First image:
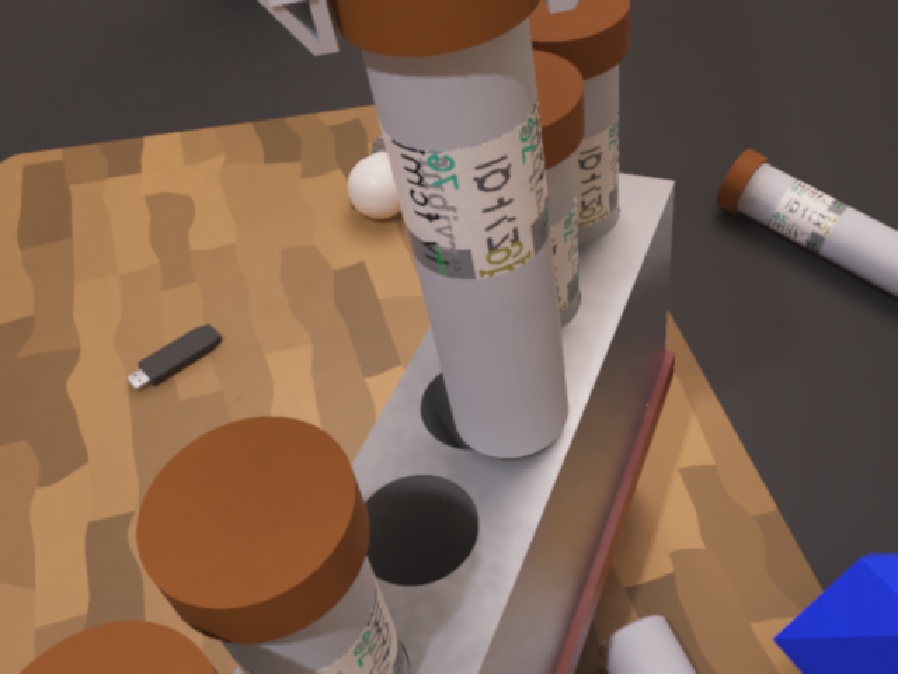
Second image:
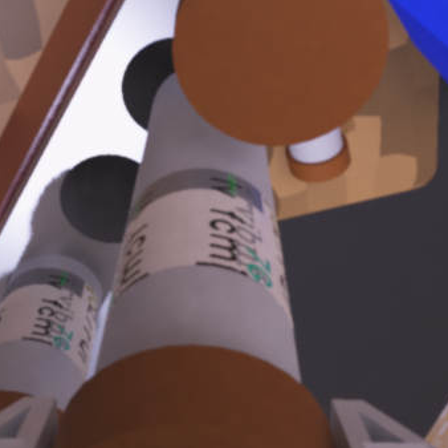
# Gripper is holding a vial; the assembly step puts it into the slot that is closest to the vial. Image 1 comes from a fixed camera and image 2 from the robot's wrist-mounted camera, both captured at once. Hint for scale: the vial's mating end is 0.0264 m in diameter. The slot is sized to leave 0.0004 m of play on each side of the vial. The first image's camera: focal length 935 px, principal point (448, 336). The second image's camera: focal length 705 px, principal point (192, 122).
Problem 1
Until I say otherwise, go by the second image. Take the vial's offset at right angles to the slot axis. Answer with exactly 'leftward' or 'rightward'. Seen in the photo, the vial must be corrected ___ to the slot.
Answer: leftward

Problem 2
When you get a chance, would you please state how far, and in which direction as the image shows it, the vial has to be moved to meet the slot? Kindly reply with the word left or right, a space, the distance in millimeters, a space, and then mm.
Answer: left 7.5 mm

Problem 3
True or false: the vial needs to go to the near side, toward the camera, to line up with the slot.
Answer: True

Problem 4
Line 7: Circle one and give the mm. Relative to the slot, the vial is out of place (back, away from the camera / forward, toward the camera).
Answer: Back, away from the camera, 5.4 mm
